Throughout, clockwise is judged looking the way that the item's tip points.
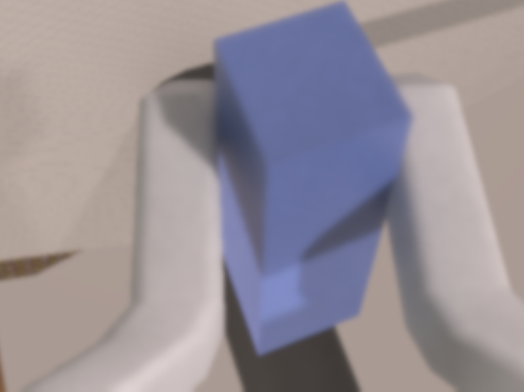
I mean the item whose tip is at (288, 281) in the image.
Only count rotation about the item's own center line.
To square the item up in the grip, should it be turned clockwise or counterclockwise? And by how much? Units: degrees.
18° clockwise
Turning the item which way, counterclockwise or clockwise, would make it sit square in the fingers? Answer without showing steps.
Clockwise
